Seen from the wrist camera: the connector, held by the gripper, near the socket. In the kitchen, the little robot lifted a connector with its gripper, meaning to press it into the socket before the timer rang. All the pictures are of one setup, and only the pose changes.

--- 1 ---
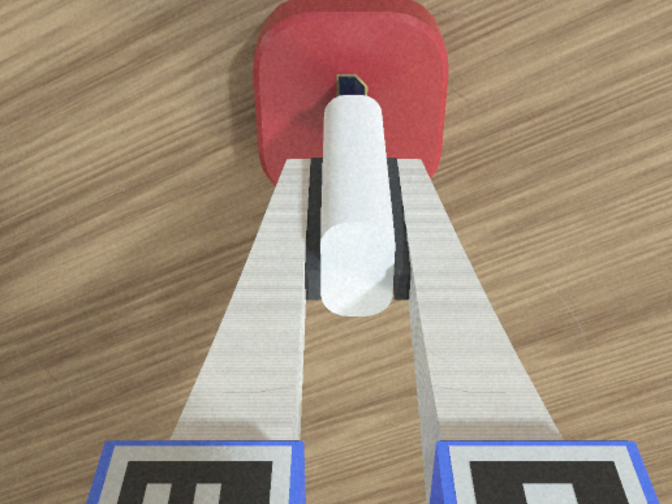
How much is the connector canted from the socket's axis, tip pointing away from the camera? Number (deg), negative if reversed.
0
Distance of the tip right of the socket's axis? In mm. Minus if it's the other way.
0.0
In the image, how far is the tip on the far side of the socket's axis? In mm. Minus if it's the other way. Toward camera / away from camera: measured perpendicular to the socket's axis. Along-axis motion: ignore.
0.0
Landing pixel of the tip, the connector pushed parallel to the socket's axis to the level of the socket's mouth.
(351, 110)

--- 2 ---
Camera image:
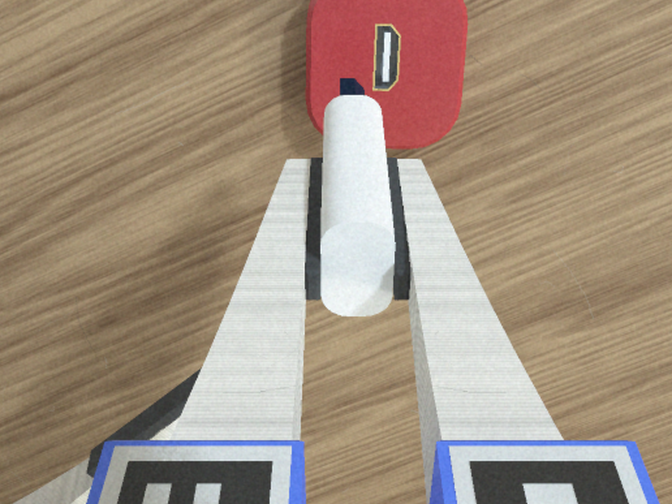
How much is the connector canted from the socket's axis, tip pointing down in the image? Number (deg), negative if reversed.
-13
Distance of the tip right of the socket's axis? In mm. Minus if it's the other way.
-8.3
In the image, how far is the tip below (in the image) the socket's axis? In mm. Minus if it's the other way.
3.5
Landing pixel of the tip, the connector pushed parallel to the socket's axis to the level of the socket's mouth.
(350, 73)

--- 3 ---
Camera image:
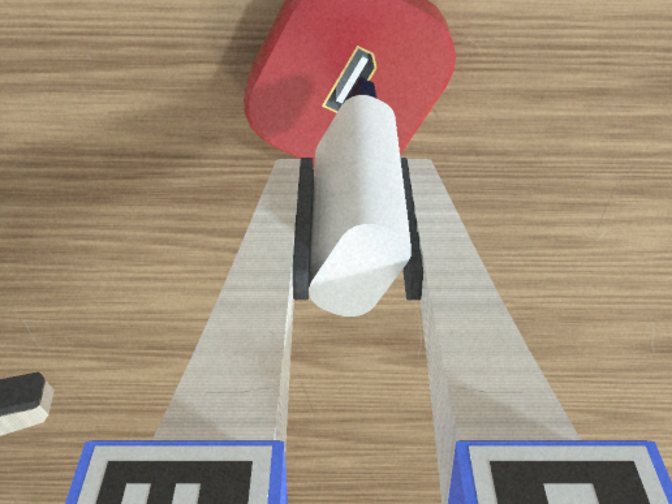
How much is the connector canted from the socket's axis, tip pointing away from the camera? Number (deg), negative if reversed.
0
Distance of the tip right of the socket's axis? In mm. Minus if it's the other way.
0.2
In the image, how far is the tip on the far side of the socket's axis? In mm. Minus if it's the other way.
0.0
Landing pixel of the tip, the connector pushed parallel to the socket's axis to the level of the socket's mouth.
(352, 82)

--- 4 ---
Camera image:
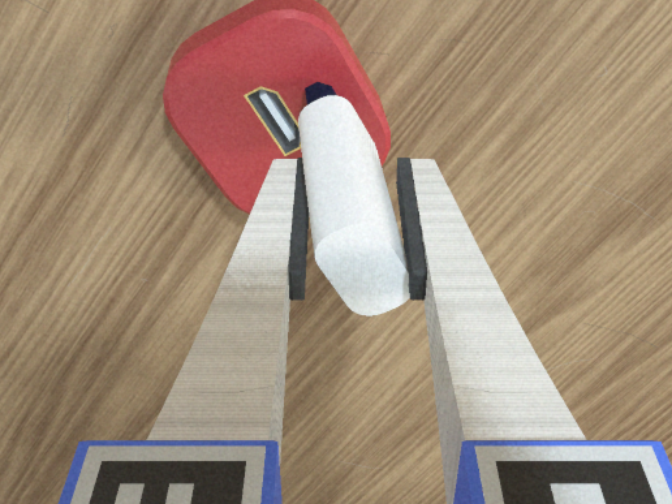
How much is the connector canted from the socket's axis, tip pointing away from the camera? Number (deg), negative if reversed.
-2
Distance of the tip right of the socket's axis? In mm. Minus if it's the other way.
10.4
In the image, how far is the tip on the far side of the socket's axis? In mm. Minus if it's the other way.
-1.0
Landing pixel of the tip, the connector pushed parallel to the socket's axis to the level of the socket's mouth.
(332, 108)

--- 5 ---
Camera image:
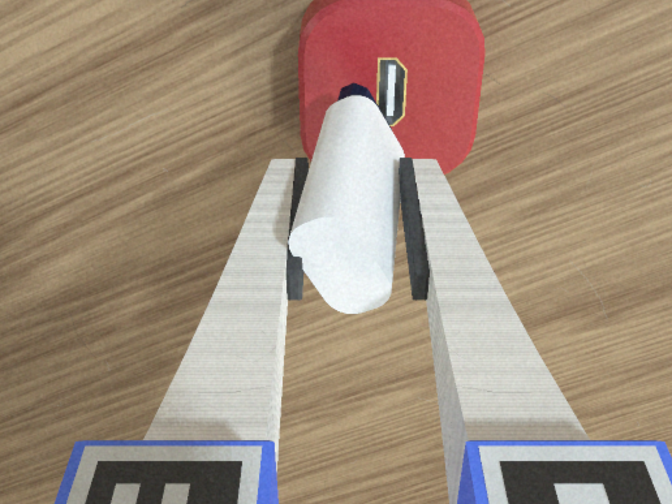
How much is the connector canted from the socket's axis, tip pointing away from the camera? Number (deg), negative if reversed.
2
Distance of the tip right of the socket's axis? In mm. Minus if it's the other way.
-4.5
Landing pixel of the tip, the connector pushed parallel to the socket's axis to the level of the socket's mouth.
(368, 93)

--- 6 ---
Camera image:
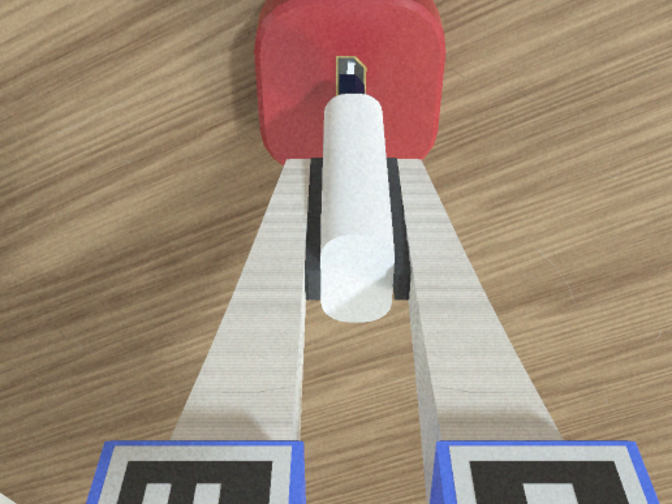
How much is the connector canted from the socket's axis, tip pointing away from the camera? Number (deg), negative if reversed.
1
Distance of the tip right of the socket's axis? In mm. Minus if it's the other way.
0.2
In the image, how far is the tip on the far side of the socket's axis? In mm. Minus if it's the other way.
0.0
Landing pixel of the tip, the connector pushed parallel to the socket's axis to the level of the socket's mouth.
(351, 90)

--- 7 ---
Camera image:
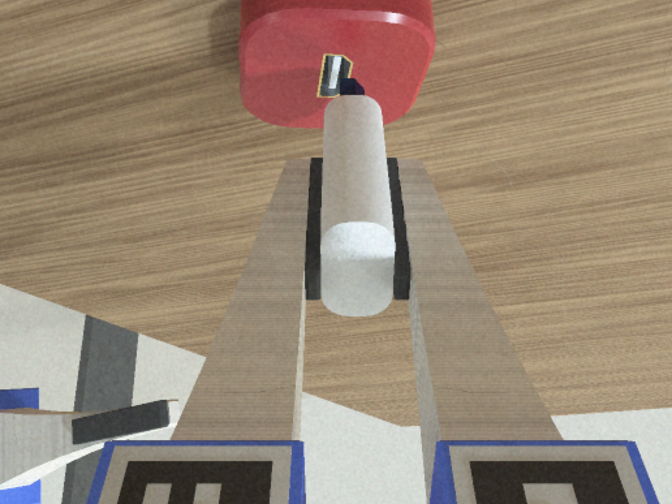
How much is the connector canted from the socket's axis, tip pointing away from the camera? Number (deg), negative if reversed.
31
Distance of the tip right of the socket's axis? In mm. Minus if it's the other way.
3.0
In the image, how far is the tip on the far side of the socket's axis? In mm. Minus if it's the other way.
0.5
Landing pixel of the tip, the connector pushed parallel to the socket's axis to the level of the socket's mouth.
(350, 77)

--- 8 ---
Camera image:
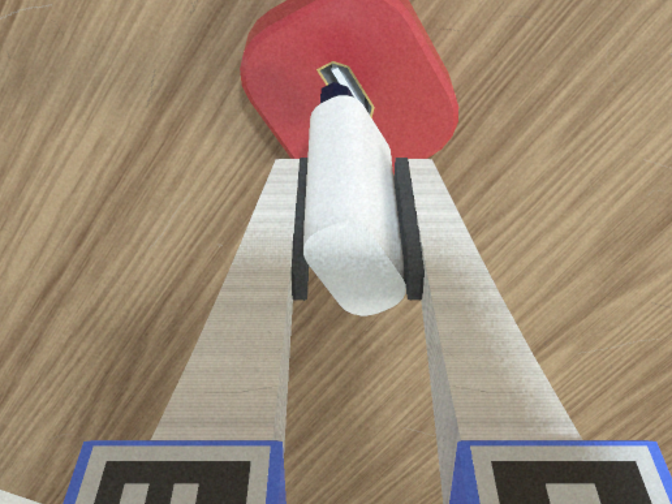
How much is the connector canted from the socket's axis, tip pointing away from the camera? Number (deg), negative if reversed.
0
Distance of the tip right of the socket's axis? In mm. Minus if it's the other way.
0.1
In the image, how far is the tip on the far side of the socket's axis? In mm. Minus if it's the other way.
0.2
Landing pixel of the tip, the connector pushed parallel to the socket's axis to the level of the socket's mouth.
(349, 94)
